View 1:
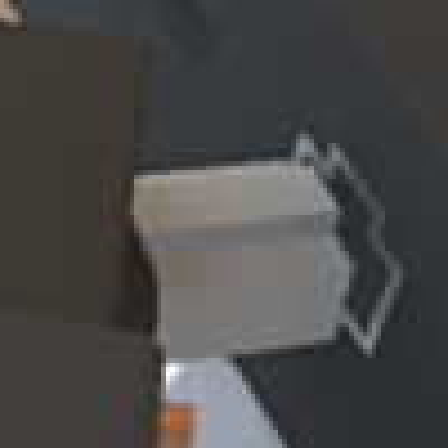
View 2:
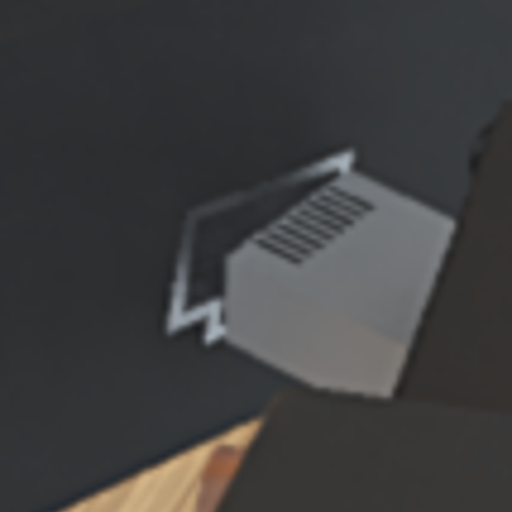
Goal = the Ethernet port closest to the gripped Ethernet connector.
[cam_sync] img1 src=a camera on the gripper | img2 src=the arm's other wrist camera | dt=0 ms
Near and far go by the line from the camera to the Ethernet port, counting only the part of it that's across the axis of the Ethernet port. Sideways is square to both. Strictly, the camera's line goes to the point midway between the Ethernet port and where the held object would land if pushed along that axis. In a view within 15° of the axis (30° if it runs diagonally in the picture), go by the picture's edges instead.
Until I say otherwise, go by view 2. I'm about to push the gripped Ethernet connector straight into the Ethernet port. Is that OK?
No. Swing the gripped Ethernet connector's tail end 6° toward the bottom of the picture and 7° nearer to the camera, pivoting on its leading end. Twist it 8° clockwise, as seen from its tail end. Then push it straight in.
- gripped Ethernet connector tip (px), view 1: [312, 247]
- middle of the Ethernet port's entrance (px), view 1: [335, 242]
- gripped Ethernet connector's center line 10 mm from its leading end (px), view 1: [181, 265]
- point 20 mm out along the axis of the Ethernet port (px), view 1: [86, 313]
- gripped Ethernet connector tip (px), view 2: [284, 251]
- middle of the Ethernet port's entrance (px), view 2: [262, 238]
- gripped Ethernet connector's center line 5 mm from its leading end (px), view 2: [347, 282]
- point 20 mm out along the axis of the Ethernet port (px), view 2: [488, 385]
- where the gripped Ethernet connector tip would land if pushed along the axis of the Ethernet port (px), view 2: [264, 237]
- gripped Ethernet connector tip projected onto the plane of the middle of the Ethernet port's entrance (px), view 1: [335, 241]
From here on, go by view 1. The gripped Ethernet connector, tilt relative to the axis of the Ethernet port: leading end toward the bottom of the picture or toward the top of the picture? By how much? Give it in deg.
down, 7°
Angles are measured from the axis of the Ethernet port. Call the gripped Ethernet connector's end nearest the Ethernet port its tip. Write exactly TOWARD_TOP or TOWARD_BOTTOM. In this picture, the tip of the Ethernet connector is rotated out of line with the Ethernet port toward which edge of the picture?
TOWARD_BOTTOM
